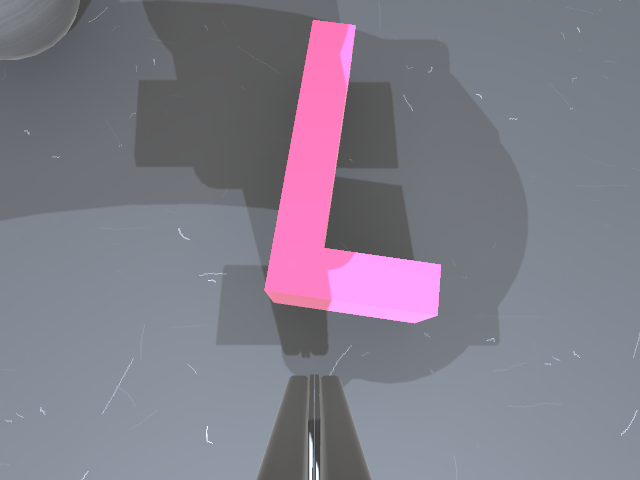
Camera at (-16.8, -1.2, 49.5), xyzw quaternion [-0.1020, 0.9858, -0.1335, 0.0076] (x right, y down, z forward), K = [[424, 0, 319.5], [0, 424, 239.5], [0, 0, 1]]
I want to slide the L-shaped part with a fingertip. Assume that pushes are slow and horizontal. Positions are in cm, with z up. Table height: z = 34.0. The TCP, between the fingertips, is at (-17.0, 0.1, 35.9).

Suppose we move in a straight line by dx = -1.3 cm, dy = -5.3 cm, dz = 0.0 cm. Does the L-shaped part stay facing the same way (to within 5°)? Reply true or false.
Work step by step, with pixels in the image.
The push goes from (314, 399) to (384, 242).
In the image, it goes mostly up.
The center of mass is at (329, 196).
The push's line passes right of the center of mass.
Pushing up, right of the center of mass, turns it counterclockwise.
Answer: false
